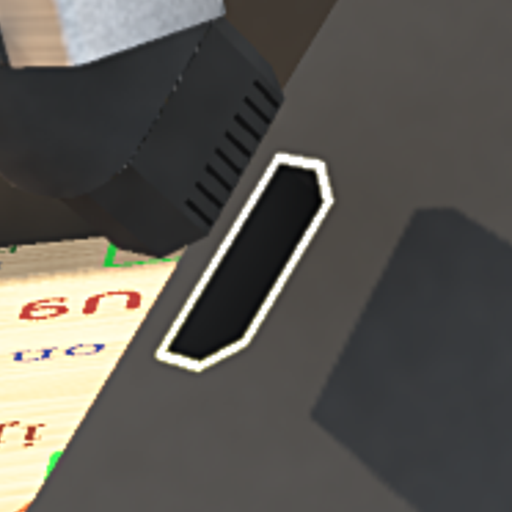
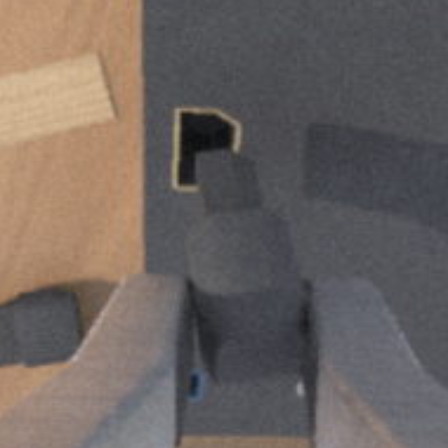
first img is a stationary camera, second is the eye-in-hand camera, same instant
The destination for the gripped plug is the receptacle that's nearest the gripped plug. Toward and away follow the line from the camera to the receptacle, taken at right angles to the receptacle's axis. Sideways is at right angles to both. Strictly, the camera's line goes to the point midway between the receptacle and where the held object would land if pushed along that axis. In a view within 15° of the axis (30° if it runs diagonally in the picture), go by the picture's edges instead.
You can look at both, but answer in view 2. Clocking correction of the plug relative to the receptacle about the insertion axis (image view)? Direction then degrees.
CW 4 deg
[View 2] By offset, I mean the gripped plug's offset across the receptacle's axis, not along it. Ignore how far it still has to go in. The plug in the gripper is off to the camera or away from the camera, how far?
To the camera, 3.6 mm.
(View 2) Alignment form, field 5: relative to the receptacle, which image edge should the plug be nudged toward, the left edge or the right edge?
Left edge
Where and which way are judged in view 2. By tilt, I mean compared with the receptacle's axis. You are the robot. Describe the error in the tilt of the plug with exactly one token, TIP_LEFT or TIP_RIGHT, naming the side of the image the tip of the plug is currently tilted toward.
TIP_LEFT
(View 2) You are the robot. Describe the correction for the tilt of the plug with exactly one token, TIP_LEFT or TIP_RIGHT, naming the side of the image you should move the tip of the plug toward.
TIP_RIGHT
